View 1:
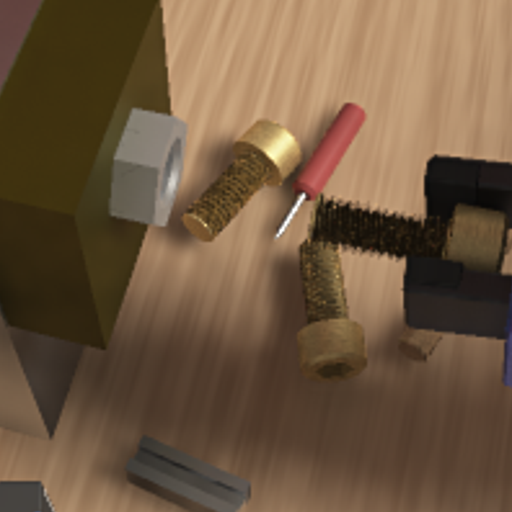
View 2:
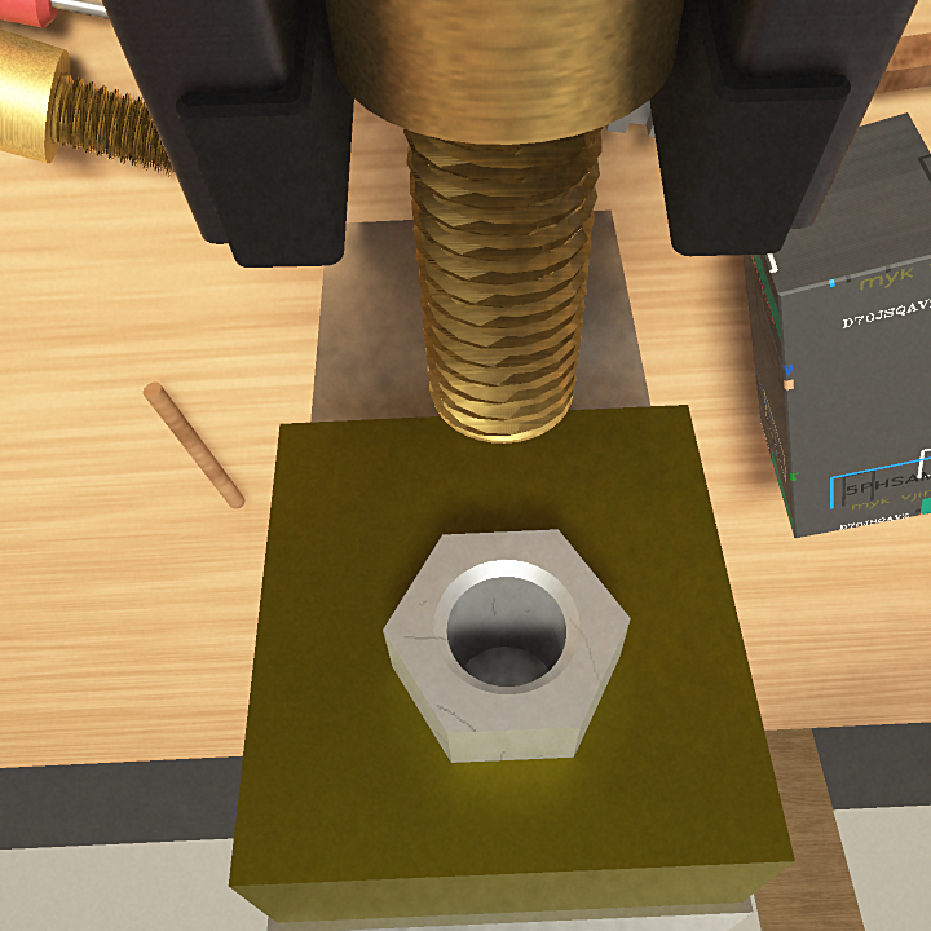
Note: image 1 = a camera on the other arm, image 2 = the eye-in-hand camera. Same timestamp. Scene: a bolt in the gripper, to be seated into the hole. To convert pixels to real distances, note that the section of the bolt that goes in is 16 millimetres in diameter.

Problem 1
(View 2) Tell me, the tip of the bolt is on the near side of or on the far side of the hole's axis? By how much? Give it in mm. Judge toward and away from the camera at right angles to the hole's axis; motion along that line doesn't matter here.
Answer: far side, 8.7 mm

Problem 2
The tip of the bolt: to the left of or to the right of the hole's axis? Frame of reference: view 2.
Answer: left
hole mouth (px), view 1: (171, 173)
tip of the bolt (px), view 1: (312, 218)
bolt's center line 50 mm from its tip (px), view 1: (488, 254)
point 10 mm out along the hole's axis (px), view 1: (206, 180)
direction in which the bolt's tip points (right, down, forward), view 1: [-0.97, -0.20, 0.13]
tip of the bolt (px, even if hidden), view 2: (502, 389)
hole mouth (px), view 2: (506, 624)
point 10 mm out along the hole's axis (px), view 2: (507, 591)
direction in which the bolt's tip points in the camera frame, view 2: [0.03, 0.59, 0.81]
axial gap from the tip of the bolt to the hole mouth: 40.3 mm
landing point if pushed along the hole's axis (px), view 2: (501, 568)
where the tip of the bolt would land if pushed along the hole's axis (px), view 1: (173, 189)
